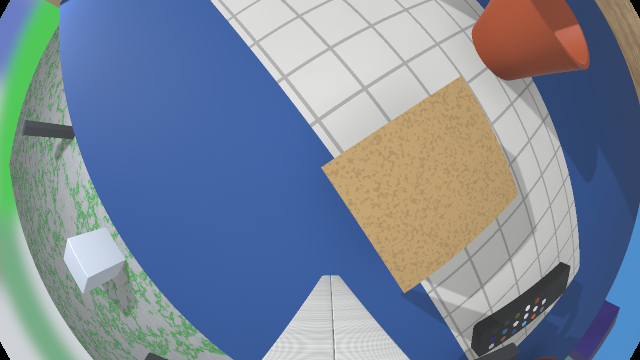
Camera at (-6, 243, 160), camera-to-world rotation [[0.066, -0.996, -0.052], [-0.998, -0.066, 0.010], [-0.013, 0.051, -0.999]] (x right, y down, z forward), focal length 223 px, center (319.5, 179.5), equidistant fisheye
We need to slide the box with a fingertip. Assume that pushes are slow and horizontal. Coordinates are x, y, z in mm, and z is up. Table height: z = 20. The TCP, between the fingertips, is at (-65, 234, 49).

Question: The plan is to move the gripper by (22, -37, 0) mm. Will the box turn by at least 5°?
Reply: Yes.
